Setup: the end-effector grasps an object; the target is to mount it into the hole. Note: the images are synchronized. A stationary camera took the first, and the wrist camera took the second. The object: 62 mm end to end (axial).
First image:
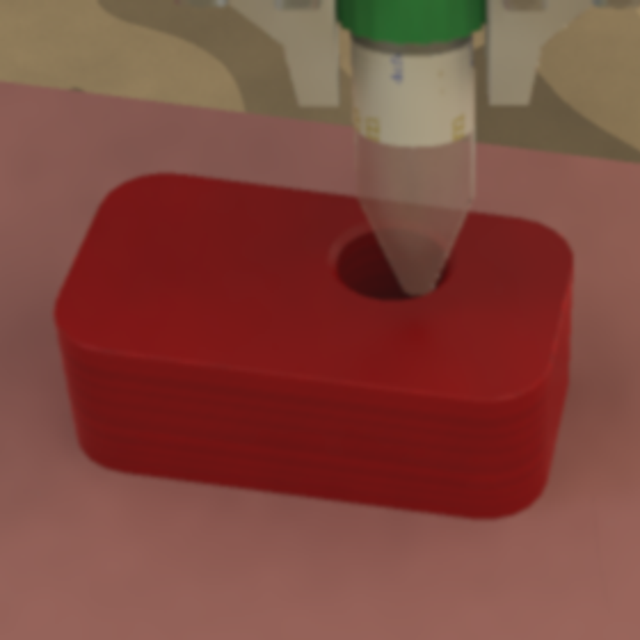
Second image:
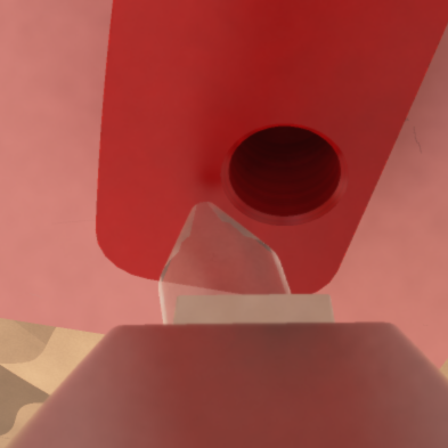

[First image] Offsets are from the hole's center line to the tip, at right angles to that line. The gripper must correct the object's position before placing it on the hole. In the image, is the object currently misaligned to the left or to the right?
To the right
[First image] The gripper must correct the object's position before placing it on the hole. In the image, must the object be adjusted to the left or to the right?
To the left
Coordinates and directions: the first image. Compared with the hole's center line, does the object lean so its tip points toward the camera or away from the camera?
Toward
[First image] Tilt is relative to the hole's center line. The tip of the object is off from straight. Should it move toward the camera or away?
away
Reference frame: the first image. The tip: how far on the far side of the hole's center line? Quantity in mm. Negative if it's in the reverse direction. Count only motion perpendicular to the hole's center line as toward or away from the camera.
-14.2
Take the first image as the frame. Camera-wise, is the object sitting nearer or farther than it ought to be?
nearer
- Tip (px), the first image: (418, 288)
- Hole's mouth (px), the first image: (392, 258)
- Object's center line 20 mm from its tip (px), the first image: (415, 181)
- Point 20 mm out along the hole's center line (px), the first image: (389, 168)
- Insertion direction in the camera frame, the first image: [-0.07, 0.65, 0.76]
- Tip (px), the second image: (204, 212)
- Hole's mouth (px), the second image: (284, 177)
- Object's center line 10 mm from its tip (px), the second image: (212, 249)
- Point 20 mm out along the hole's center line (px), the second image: (285, 253)
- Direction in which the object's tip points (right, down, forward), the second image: [-0.24, -0.77, 0.60]
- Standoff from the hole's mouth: 5.0 mm
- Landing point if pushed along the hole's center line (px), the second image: (206, 195)
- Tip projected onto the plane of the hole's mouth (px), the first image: (418, 310)
